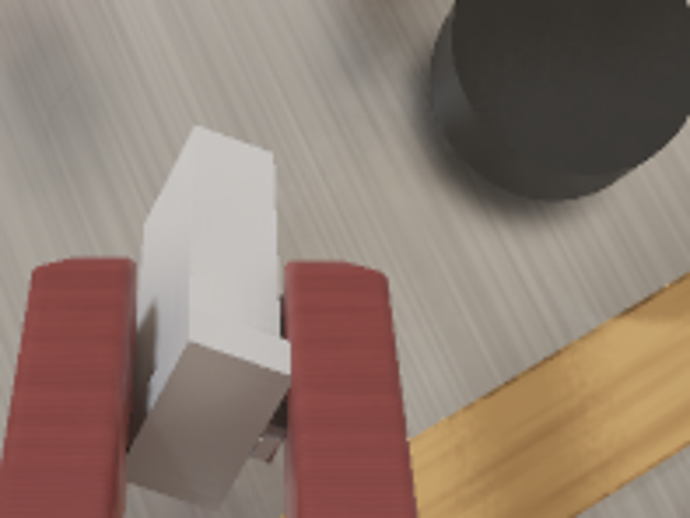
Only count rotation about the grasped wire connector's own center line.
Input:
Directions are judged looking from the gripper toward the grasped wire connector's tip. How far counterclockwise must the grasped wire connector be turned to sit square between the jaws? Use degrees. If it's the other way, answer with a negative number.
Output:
22
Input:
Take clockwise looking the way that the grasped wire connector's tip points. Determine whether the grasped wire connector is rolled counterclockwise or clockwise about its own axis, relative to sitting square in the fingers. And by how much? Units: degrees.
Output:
Clockwise, 22 deg
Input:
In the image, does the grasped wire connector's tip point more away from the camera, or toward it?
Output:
Away
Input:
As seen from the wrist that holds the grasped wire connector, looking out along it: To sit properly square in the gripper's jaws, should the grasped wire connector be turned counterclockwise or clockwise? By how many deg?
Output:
Counterclockwise, 22 deg
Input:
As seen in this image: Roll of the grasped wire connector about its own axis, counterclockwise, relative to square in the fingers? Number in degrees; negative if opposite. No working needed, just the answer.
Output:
-22
